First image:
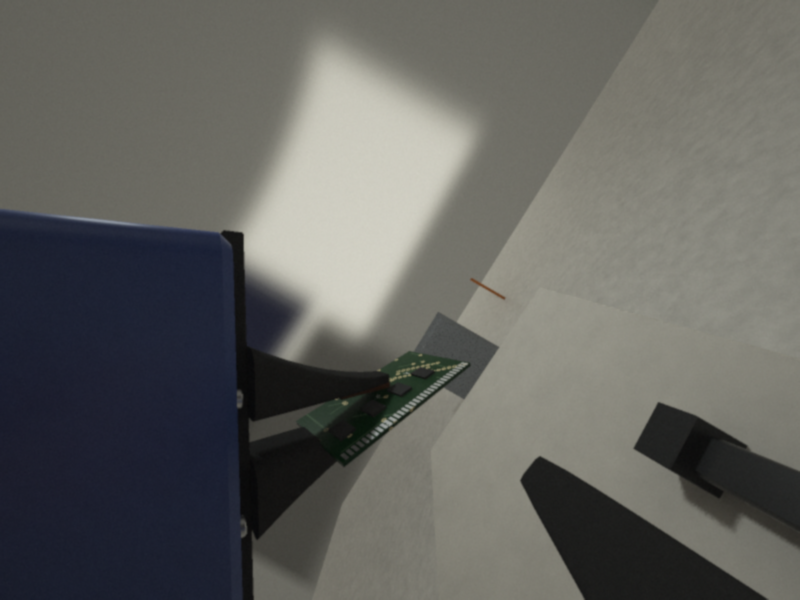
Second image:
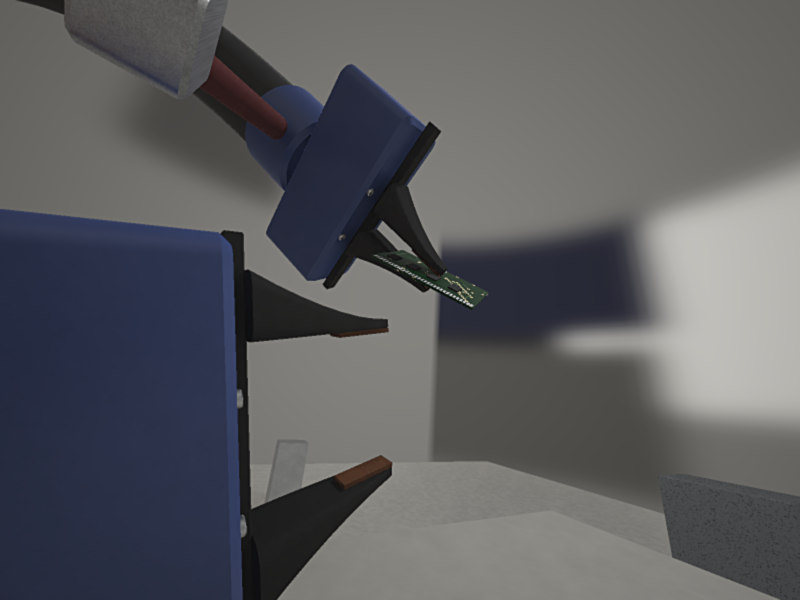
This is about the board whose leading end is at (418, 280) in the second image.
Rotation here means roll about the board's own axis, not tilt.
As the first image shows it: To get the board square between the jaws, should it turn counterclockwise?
no

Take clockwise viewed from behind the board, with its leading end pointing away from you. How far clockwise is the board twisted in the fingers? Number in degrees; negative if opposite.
+19

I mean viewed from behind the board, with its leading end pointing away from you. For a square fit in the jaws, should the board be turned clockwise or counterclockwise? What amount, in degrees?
19° counterclockwise
